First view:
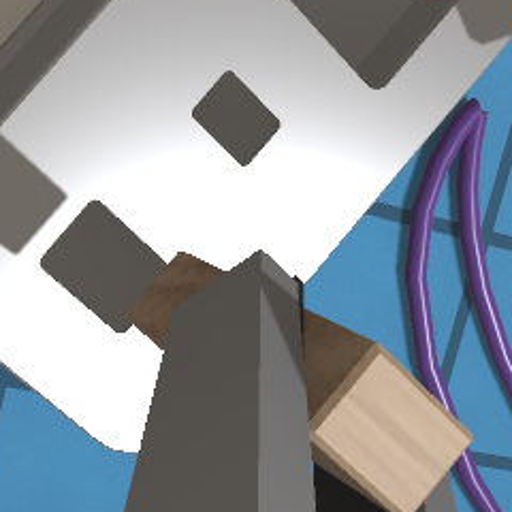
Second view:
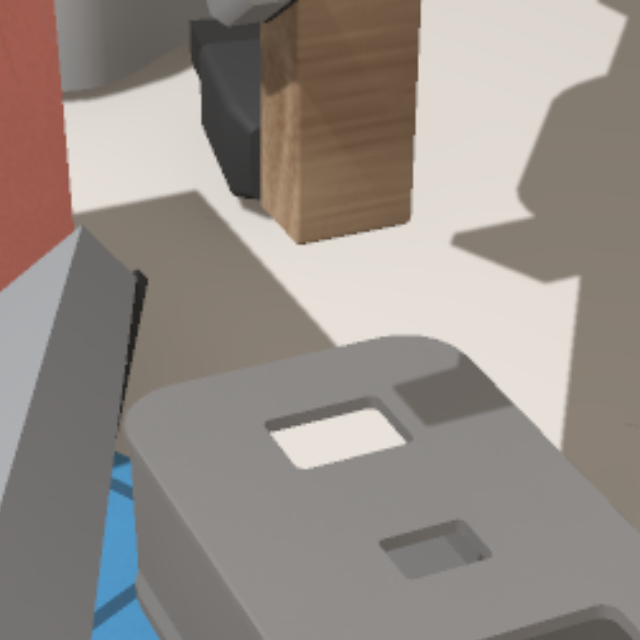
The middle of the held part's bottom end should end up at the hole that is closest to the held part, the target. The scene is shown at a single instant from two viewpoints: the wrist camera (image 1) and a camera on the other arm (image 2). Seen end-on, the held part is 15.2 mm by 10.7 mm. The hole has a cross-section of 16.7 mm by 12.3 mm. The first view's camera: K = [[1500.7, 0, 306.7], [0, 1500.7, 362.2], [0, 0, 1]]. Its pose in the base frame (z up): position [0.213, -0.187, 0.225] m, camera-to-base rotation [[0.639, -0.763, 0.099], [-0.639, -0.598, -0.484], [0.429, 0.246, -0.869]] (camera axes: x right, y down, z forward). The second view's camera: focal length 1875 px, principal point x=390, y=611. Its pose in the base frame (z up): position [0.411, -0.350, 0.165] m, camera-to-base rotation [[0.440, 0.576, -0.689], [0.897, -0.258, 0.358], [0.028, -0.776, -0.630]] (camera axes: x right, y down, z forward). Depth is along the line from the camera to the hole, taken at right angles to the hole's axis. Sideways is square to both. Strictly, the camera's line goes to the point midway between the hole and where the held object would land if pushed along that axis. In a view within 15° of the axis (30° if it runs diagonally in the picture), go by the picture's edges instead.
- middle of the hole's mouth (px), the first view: x=108, y=268
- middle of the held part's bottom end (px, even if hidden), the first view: x=193, y=320
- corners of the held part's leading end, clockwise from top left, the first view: x=179, y=254, x=255, y=325, x=206, y=383, x=128, y=314
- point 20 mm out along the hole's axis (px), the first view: x=157, y=298
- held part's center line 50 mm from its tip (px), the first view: x=392, y=435
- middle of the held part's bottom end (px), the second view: x=336, y=217
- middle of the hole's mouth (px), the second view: x=338, y=431
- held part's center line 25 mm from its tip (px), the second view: x=340, y=14
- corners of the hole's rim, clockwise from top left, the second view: x=261, y=421, x=375, y=394, x=417, y=441, x=299, y=470
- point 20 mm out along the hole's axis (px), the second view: x=340, y=296
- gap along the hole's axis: 30.9 mm
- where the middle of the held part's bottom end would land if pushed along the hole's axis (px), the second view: x=333, y=433
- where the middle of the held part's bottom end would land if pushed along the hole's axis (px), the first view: x=112, y=270
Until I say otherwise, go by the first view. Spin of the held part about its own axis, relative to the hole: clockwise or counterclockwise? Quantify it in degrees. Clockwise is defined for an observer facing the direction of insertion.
0.0°
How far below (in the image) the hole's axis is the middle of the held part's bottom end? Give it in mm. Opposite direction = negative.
0.0
